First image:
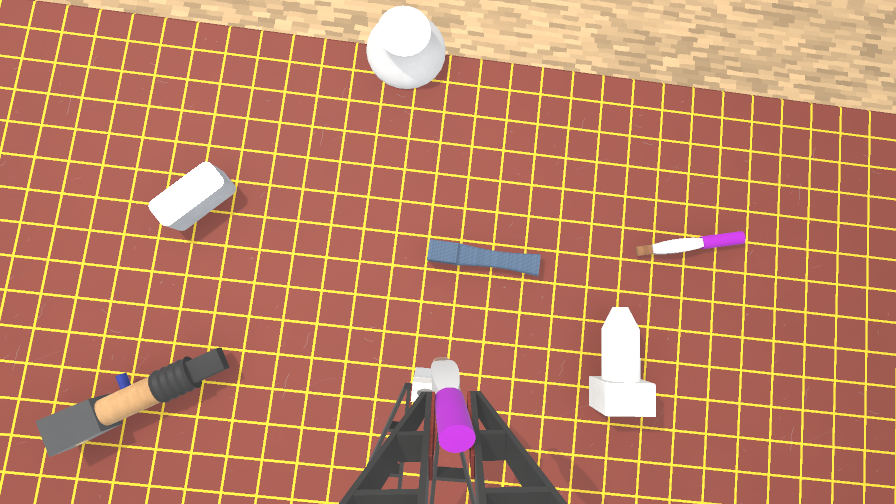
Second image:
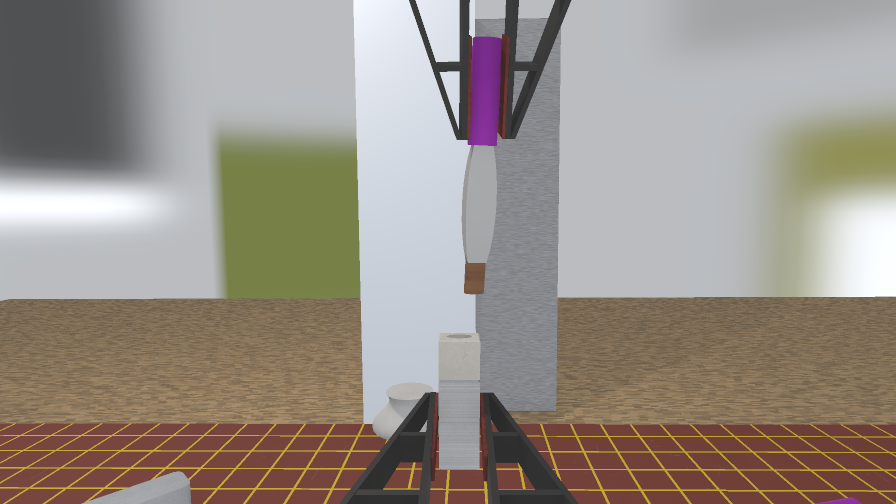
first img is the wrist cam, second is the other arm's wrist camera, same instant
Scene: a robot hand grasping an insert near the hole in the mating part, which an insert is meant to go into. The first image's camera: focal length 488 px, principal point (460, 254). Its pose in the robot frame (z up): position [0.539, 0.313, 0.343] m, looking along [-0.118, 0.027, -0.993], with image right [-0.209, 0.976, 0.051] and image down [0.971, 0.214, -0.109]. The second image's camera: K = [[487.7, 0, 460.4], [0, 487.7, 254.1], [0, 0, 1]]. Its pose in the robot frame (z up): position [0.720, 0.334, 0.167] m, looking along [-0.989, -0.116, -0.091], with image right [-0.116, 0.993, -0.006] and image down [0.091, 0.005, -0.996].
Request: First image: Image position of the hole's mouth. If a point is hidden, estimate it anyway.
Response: (426, 393)
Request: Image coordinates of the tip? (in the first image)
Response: (441, 360)
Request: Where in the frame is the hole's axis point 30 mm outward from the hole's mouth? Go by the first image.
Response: (424, 410)
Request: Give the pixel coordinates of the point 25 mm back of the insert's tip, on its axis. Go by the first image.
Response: (444, 377)
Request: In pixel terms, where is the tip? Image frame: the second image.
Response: (473, 293)
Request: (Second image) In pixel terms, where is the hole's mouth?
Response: (459, 336)
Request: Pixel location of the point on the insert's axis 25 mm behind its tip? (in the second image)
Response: (477, 219)
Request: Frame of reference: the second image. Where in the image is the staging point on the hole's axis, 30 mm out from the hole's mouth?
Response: (459, 238)
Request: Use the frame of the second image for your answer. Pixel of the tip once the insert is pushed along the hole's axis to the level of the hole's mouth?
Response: (473, 322)
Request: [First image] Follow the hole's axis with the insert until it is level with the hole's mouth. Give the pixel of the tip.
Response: (440, 356)
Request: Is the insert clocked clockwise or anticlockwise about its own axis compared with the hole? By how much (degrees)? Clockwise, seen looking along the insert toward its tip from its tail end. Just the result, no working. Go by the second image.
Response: 9° anticlockwise
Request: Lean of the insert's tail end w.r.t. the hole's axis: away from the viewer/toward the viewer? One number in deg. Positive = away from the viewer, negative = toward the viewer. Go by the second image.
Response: -6
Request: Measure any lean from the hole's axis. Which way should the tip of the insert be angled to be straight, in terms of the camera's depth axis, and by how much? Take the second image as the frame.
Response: Toward the camera, 6°
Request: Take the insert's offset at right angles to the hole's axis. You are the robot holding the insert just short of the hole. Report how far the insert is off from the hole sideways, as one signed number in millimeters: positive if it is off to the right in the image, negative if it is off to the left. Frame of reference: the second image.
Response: +4.5 mm
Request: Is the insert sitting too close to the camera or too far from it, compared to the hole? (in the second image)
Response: Too far
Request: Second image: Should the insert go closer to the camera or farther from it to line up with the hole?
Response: Closer
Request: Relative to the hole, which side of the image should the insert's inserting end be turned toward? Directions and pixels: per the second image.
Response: Right
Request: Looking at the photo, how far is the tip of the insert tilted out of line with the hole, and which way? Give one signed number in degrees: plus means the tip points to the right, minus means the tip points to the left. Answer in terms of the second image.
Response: -3°
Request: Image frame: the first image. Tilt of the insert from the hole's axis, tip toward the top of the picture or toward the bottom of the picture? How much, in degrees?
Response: 6° up
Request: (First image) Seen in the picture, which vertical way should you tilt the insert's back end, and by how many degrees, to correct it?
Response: Up, 6°
